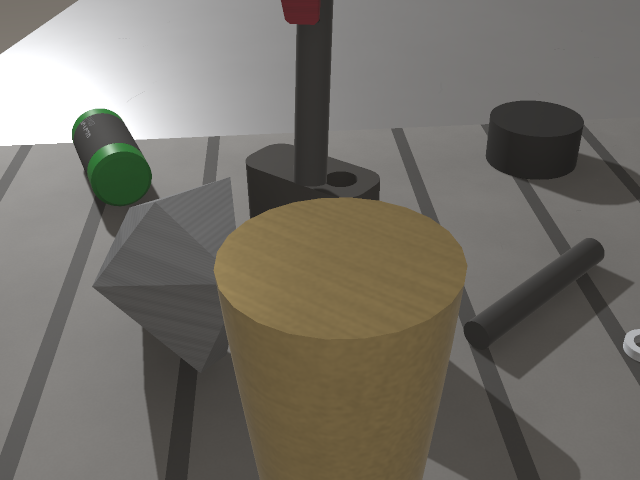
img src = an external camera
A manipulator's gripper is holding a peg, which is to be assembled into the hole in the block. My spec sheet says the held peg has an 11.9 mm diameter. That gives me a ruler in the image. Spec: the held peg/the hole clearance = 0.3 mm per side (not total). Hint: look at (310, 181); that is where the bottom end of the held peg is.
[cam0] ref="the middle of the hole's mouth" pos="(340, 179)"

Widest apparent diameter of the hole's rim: 34 px
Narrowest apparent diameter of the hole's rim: 16 px
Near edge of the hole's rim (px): (341, 187)
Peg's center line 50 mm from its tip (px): (314, 37)
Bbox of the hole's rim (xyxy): [323, 171, 357, 187]
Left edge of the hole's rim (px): (323, 179)
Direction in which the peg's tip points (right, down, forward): [-0.03, 0.93, 0.36]
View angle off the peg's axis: 73°
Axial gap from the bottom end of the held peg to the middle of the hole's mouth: 4 mm
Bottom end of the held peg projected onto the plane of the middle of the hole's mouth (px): (310, 190)
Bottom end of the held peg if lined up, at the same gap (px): (340, 169)
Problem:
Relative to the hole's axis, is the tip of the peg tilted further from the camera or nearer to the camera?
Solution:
Nearer
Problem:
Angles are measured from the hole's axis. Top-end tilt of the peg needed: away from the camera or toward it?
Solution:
The top end needs tilting 11° toward the camera.
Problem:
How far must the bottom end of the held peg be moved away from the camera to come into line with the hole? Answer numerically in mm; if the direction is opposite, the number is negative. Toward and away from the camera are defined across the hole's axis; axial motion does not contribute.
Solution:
9
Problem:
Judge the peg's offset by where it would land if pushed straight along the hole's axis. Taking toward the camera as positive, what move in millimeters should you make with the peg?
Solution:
-9 mm
